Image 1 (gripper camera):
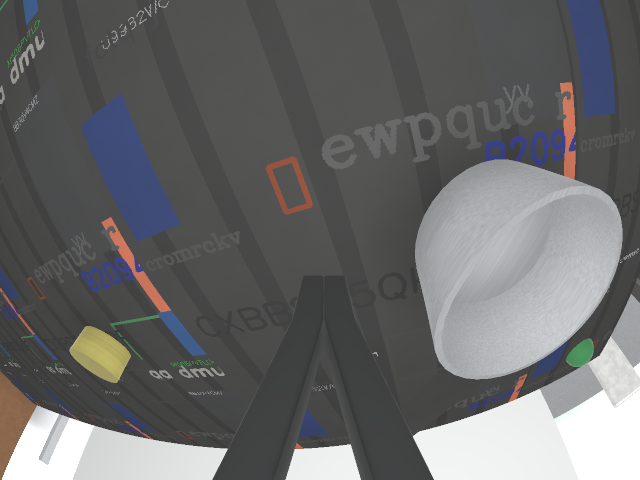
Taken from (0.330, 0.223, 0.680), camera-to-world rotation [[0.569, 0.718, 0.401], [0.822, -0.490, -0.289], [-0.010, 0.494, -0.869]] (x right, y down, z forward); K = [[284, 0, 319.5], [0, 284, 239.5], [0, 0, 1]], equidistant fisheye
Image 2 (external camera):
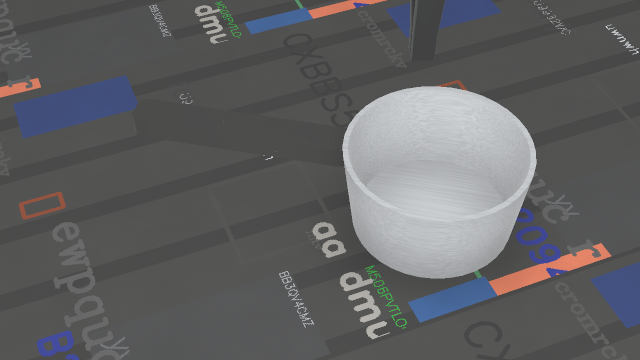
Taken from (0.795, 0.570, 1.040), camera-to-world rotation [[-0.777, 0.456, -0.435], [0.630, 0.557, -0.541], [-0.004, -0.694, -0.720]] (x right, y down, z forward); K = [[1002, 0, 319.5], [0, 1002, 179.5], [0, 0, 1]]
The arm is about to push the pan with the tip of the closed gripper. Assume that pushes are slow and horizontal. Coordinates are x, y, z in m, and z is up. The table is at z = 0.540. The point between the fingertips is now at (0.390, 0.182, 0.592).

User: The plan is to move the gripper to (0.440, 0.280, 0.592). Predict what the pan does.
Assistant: It slides, and turns clockwise by about 35° (seen from above).

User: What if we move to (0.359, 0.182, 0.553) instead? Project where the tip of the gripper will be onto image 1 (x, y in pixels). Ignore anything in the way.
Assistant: (287, 195)

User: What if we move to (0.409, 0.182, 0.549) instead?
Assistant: (342, 262)

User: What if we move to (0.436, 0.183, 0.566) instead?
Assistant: (370, 311)

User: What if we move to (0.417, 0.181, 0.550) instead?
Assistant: (348, 273)
